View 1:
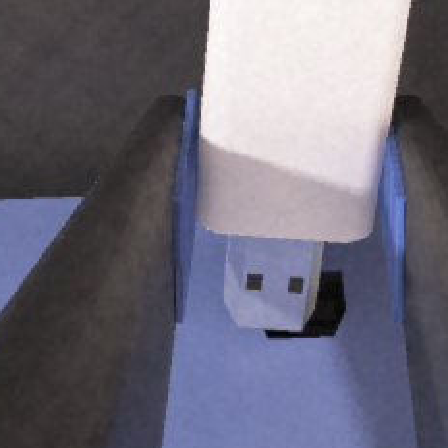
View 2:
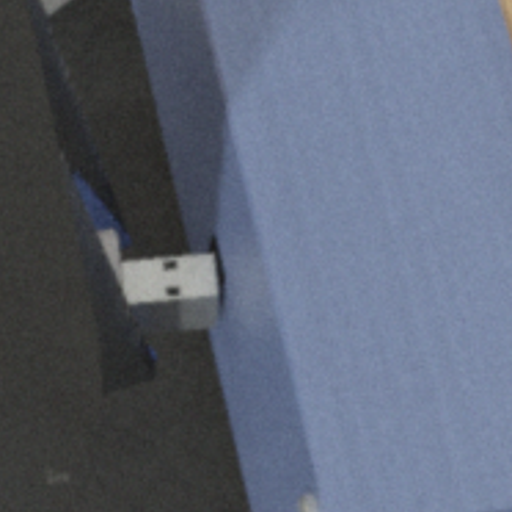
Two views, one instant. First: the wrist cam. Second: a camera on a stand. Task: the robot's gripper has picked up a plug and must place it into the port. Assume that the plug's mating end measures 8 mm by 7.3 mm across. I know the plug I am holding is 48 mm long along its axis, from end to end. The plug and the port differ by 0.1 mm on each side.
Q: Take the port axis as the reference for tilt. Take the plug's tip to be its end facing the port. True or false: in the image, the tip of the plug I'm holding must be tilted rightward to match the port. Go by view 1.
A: True

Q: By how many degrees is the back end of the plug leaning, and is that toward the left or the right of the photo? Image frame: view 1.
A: 6°, toward the right.

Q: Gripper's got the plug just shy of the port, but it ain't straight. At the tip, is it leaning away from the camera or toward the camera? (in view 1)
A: Toward

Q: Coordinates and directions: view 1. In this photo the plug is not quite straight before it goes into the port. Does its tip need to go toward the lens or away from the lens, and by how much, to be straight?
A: Away from the lens, 4°

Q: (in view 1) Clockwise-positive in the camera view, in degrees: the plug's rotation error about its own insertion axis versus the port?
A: 3°

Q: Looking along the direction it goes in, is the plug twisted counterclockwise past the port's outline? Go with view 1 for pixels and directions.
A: No.

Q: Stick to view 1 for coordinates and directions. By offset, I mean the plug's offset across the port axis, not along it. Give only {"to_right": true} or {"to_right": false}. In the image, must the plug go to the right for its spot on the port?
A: {"to_right": true}

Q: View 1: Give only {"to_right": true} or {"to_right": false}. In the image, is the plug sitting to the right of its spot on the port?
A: {"to_right": false}

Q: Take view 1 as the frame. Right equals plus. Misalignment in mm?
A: -2.7 mm
